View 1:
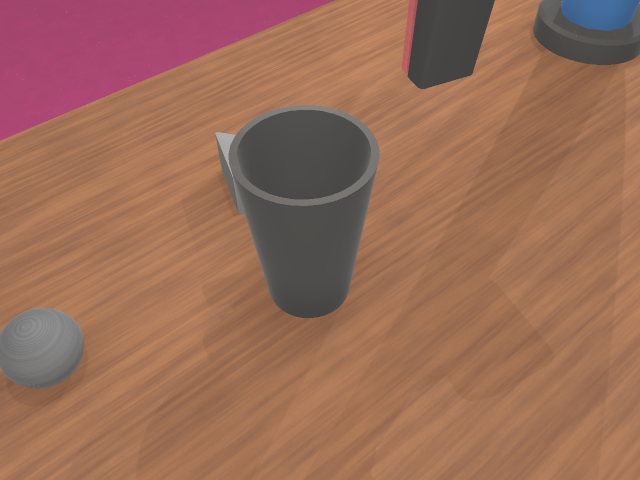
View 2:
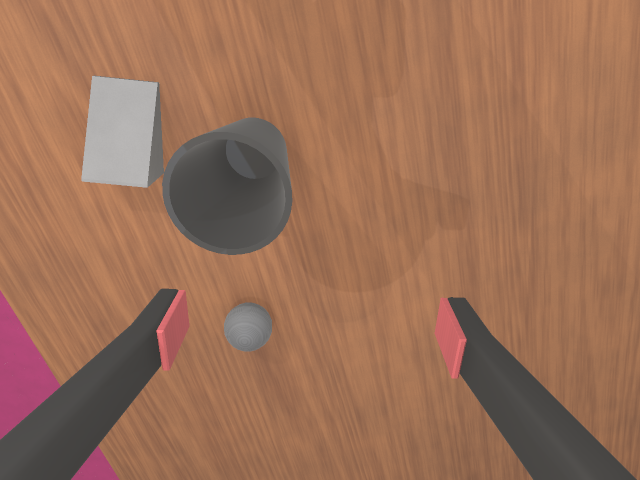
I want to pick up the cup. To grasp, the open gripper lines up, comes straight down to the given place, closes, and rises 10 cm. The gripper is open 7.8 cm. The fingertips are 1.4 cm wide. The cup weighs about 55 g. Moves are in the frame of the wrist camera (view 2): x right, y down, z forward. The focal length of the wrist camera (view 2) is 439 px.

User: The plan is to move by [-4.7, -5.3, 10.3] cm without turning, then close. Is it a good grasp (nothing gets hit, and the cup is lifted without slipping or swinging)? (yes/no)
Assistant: yes

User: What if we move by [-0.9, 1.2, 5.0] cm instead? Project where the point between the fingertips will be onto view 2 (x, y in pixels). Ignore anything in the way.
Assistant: [293, 319]

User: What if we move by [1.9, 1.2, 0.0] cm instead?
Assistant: [373, 348]

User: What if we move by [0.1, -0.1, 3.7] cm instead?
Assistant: [316, 294]

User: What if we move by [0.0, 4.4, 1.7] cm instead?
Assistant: [313, 428]

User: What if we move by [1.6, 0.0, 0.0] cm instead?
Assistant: [363, 311]

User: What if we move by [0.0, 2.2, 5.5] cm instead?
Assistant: [314, 342]

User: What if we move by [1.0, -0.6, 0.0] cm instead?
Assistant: [343, 292]
